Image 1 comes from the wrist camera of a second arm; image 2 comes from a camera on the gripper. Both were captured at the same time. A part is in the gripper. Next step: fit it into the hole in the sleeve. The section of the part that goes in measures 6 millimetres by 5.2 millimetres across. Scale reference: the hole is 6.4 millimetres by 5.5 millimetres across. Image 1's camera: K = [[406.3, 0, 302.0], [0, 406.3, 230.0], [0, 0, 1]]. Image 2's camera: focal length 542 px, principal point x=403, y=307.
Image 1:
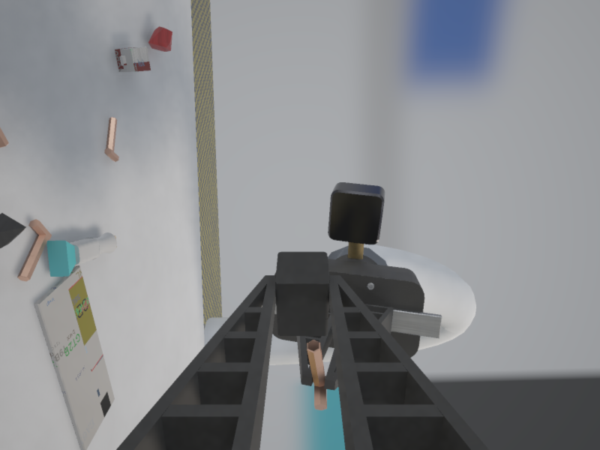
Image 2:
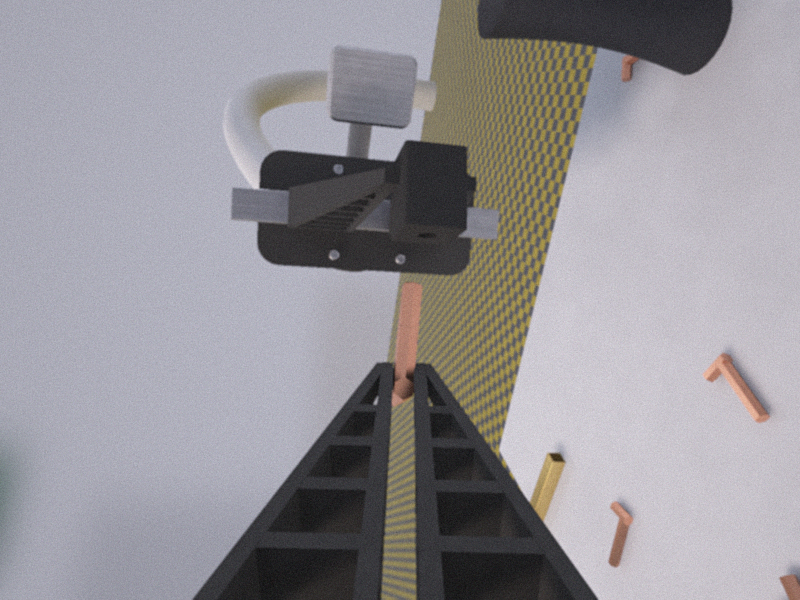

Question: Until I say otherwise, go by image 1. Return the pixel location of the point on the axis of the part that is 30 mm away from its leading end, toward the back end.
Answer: x=320, y=383
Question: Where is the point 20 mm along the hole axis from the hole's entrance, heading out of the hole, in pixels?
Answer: x=302, y=355
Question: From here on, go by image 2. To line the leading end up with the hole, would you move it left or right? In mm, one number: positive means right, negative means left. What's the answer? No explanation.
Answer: 4.2
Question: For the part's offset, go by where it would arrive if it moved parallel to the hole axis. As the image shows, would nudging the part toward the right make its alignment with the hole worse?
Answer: No
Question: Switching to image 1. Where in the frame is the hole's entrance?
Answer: x=302, y=318
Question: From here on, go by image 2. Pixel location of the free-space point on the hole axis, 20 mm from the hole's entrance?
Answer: x=426, y=304
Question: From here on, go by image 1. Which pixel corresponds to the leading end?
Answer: x=313, y=345
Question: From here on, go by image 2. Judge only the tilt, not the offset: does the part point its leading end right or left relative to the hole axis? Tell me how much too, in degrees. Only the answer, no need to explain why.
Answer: Right, 4°
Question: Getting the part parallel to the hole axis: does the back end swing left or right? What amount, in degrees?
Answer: Right, 4°
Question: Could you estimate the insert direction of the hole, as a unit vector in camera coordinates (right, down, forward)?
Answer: [0.02, -0.99, 0.12]
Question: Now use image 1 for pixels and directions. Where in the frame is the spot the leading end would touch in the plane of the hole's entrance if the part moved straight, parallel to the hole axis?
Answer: x=314, y=317
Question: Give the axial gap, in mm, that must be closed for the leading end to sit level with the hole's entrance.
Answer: 14.7 mm
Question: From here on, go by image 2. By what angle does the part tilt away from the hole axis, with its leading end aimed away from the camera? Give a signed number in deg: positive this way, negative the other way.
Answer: 12
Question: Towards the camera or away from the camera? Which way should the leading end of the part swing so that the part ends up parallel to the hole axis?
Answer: Towards
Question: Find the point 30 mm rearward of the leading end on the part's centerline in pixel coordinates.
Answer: x=402, y=390
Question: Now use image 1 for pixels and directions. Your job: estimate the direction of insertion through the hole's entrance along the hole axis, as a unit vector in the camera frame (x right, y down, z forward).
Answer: [0.00, -0.86, -0.51]
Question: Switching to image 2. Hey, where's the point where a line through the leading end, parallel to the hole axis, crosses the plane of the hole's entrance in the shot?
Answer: x=413, y=234
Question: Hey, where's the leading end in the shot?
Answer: x=412, y=285
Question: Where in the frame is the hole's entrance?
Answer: x=427, y=235
